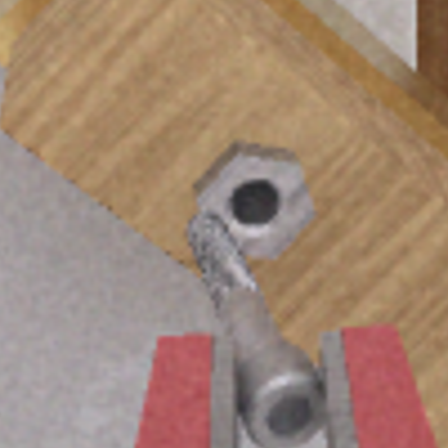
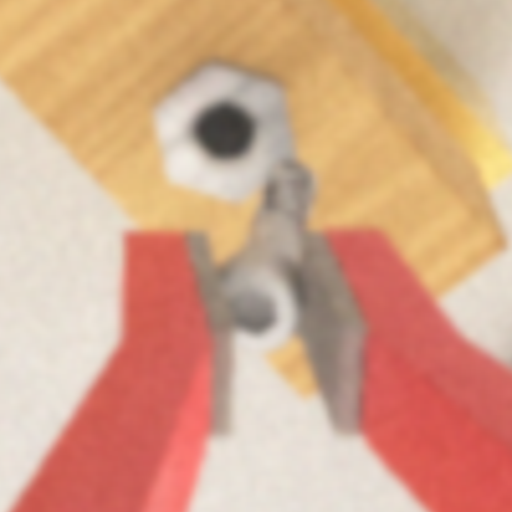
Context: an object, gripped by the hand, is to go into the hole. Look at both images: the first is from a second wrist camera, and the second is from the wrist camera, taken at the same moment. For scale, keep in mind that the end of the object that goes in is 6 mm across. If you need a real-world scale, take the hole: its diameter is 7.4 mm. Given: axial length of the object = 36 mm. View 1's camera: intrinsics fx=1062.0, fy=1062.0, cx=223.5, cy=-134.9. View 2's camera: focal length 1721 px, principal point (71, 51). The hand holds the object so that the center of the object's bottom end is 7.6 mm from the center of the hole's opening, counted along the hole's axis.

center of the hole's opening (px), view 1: (256, 208)
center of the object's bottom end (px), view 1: (206, 227)
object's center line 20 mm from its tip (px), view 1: (247, 320)
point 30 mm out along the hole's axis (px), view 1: (295, 350)
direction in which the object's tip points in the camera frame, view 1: [-0.26, -0.23, 0.94]
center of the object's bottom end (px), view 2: (292, 182)
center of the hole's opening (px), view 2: (225, 134)
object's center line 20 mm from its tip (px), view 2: (272, 248)
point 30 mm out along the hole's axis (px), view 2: (223, 230)
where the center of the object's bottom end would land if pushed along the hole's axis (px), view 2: (290, 159)
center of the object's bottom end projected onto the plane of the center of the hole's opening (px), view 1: (200, 197)
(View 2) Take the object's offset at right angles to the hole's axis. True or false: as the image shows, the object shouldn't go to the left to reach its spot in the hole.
False
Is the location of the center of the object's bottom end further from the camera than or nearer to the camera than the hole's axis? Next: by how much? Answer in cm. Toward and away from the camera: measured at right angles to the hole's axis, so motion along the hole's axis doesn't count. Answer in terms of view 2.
0.34 cm further
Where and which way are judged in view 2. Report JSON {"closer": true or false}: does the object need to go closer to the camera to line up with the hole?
{"closer": true}
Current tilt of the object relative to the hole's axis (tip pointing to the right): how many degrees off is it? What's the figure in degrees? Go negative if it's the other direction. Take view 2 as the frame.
7.9
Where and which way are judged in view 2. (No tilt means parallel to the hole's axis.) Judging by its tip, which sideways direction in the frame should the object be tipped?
Left
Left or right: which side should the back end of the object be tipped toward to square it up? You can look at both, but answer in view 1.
Left
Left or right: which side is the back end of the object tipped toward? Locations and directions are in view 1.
Right
